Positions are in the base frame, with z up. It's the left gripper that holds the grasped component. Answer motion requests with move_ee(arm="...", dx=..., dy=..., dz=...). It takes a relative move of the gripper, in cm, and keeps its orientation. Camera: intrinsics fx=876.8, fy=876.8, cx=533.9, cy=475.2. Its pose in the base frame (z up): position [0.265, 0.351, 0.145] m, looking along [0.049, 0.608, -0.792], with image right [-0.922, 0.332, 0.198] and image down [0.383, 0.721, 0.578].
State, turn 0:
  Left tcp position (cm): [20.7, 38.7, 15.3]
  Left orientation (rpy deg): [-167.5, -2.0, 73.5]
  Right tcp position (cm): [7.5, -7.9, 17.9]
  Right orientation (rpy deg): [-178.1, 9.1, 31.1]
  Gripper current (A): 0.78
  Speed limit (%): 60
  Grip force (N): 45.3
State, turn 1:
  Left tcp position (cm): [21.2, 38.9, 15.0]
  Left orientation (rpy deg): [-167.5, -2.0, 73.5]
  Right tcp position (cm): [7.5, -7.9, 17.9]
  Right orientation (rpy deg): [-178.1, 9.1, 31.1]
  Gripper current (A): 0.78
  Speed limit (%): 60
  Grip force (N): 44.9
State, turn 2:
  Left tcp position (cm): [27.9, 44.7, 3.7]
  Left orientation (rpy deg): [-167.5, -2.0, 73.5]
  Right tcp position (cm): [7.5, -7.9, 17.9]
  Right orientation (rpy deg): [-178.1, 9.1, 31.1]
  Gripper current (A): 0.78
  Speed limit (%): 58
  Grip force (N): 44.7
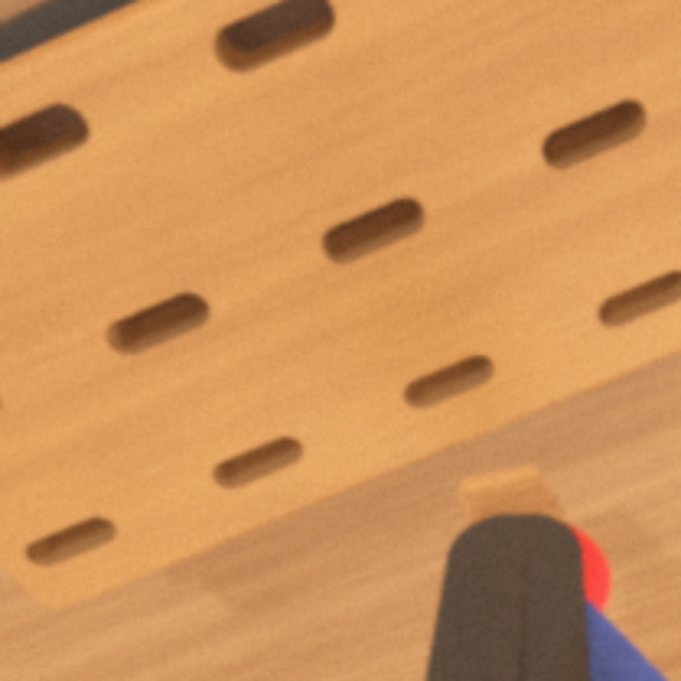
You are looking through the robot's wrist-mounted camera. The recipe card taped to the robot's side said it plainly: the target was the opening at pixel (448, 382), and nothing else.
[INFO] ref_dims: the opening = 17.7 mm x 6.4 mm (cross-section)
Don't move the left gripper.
move_ee(arm="left", dx=0.0, dy=0.0, dz=0.0)

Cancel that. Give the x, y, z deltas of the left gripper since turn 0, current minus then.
[7.2, 6.0, -11.6]

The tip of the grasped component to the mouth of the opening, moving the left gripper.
move_ee(arm="left", dx=0.1, dy=-1.8, dz=-1.0)
